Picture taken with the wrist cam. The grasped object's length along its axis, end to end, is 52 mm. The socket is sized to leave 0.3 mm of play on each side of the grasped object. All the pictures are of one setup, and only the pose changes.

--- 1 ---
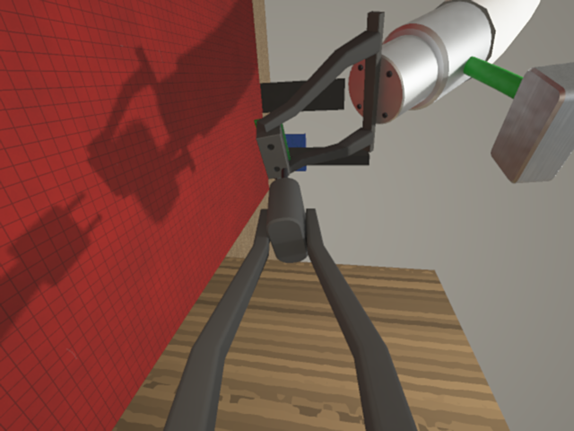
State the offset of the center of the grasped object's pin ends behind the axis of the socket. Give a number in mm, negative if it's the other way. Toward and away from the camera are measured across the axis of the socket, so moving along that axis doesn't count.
3
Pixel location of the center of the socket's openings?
(273, 158)

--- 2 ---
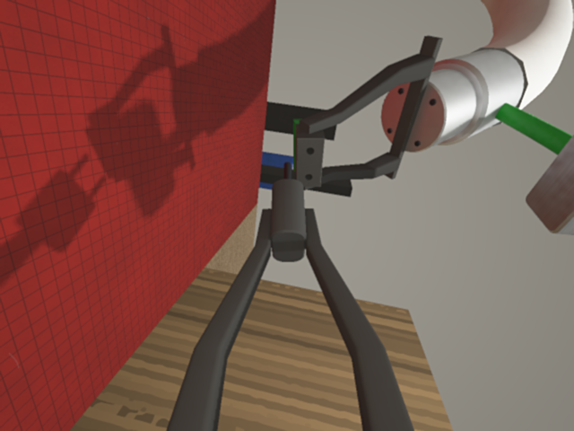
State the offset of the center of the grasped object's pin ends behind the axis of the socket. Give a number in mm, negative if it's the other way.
5
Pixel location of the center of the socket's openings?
(309, 164)

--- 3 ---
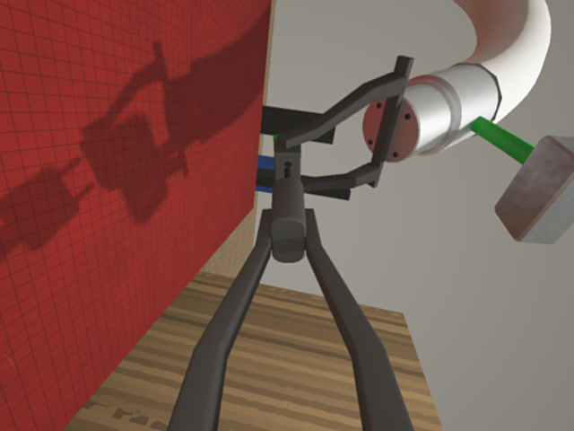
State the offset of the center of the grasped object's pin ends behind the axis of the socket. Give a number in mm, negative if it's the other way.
0
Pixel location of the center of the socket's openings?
(287, 177)
